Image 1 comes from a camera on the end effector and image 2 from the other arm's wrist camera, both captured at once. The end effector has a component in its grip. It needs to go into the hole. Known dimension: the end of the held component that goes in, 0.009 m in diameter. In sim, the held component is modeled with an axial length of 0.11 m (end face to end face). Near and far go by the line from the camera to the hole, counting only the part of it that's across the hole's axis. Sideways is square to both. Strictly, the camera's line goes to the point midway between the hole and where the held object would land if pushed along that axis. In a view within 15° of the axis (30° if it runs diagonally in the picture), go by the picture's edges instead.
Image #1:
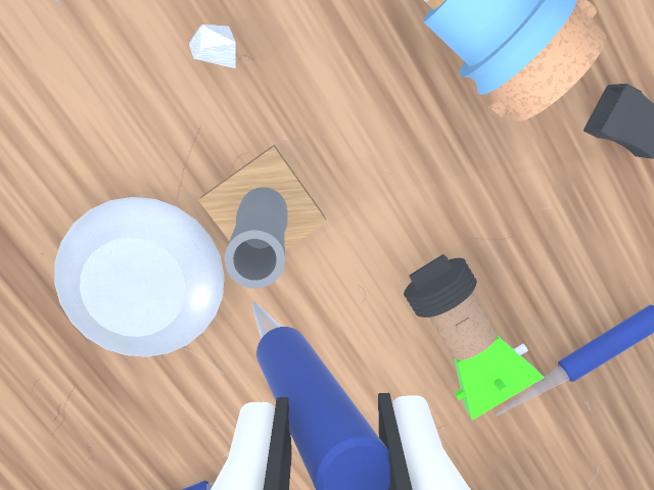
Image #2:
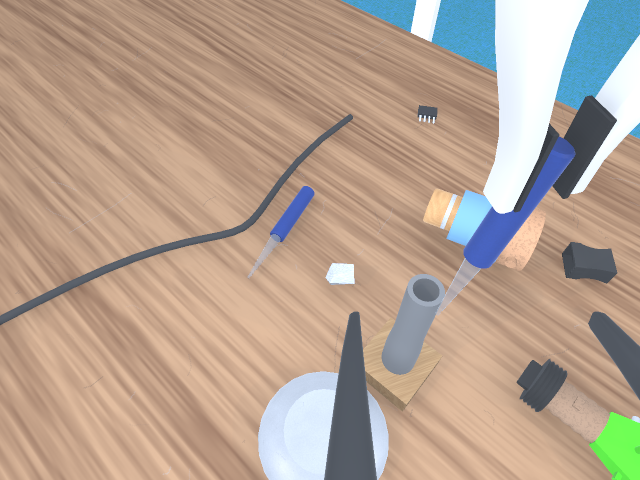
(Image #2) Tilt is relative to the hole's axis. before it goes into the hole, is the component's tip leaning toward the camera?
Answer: yes
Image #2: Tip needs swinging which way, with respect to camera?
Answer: Away from the camera.
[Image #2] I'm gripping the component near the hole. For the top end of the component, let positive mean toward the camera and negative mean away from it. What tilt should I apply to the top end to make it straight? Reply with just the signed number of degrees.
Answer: 10
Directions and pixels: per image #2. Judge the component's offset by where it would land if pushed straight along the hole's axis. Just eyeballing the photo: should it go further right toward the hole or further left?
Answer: It should go further left.
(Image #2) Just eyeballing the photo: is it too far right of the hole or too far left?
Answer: It's too far right.
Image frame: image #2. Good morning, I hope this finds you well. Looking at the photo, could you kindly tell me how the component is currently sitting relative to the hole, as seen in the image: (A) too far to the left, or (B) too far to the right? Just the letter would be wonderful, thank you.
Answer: B
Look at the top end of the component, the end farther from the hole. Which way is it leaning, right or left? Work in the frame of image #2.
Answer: Right
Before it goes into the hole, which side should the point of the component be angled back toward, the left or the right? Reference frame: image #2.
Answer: It should be angled back toward the right.
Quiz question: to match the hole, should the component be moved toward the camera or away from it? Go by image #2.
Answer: Away from it
